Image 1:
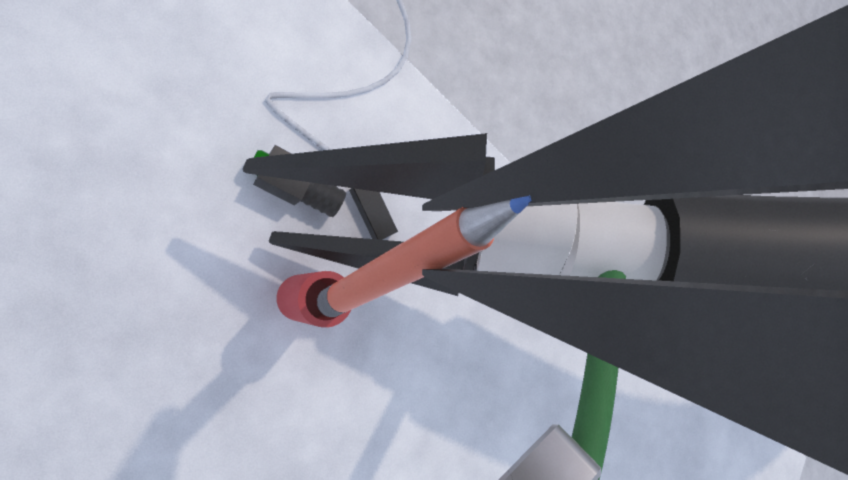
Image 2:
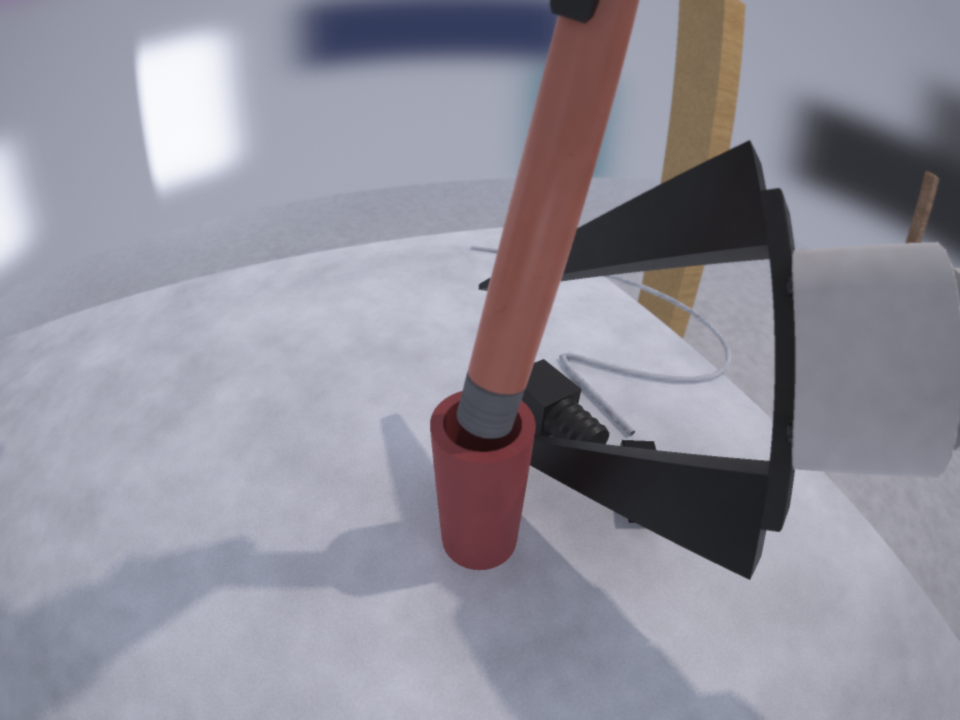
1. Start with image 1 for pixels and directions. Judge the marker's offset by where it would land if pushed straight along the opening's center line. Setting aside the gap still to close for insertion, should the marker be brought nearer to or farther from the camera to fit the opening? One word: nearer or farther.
nearer

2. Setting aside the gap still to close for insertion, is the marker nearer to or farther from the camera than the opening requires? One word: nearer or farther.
farther

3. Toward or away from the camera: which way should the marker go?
Toward the camera

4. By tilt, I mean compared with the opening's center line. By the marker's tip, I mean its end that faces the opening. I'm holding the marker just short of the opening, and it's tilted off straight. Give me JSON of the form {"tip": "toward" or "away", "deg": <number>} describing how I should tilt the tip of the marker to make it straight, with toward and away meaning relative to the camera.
{"tip": "away", "deg": 6}

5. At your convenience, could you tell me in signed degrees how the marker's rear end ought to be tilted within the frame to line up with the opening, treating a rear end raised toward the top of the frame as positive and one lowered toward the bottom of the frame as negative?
-13°

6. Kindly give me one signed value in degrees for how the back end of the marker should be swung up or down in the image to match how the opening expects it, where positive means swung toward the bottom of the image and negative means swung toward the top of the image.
+13°

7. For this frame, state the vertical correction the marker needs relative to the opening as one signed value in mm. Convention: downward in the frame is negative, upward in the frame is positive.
+1.7 mm

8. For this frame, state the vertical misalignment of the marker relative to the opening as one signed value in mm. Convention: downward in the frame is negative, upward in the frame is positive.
-1.7 mm

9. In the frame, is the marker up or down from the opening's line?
It's down from the line in the frame.
